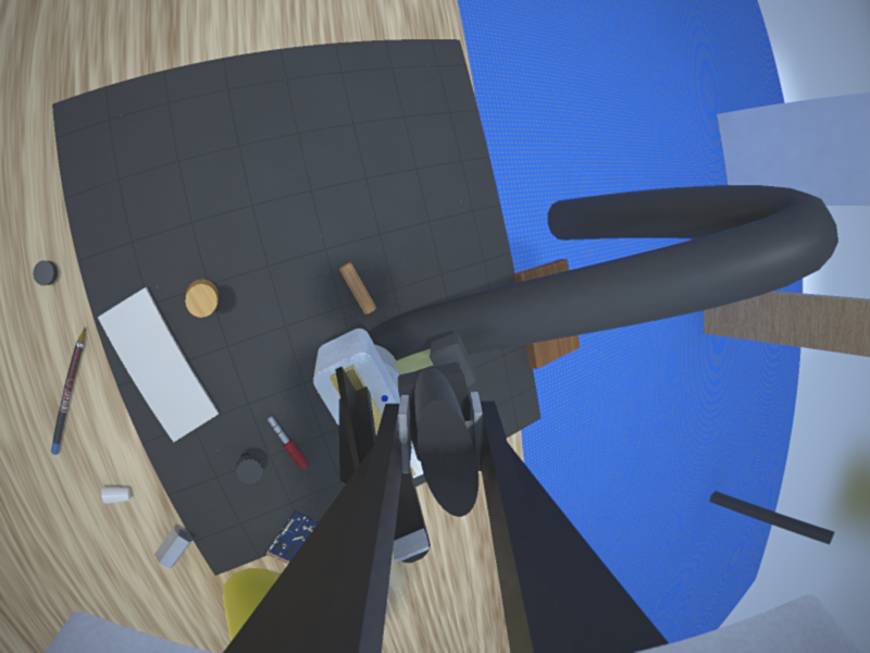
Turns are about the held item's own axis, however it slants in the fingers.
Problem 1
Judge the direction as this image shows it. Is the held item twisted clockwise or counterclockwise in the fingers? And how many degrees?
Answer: 10.3° counterclockwise
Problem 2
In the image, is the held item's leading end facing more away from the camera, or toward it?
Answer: Away
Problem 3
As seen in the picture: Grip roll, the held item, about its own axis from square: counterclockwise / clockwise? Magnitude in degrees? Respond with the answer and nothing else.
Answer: 10.3° counterclockwise
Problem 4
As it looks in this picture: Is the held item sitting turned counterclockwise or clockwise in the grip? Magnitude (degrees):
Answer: 10.3° counterclockwise
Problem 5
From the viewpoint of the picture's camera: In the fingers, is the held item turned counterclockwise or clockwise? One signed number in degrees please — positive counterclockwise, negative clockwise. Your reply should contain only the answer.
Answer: 10.3
